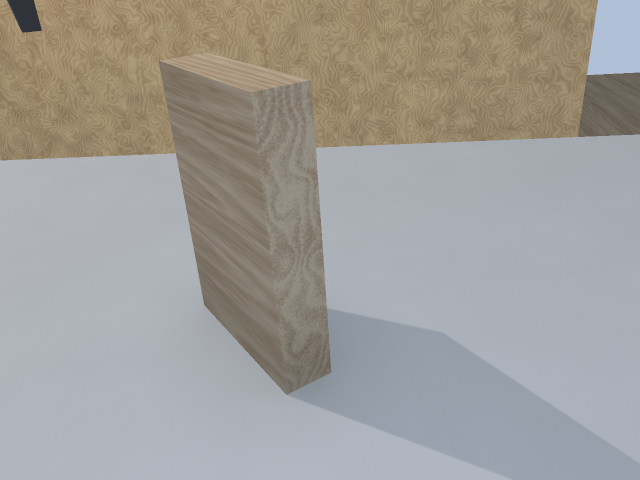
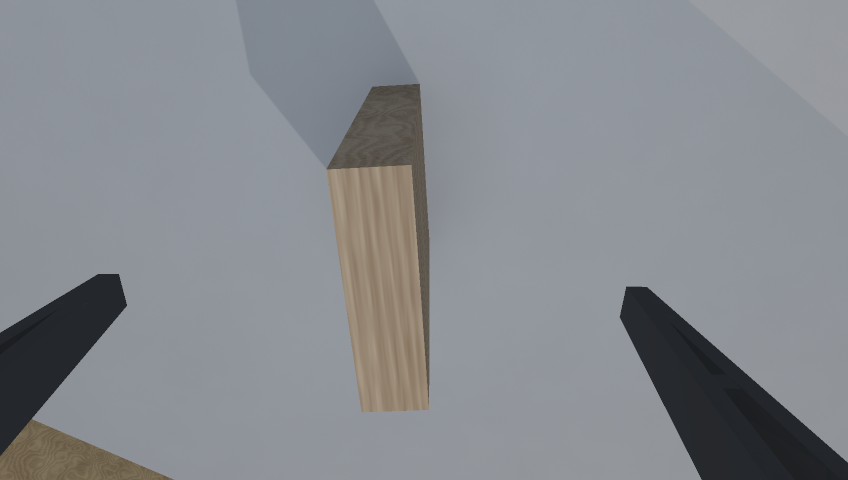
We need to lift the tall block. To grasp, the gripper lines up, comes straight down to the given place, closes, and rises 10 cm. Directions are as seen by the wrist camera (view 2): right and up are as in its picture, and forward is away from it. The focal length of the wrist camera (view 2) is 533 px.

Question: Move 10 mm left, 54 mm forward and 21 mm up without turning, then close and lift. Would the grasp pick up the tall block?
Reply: Yes.

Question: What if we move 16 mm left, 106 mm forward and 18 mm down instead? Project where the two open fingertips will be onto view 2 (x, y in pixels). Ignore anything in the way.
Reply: (231, 310) and (482, 316)

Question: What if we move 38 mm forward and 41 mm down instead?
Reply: (202, 428) and (570, 437)

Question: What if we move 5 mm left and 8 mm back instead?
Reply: (69, 294) and (611, 307)

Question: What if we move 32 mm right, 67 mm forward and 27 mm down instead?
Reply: (338, 354) and (645, 361)

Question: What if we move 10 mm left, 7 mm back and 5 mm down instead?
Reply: (47, 318) and (580, 330)

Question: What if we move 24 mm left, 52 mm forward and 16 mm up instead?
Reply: (140, 219) and (476, 227)

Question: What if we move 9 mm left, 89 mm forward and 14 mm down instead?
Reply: (234, 305) and (507, 311)
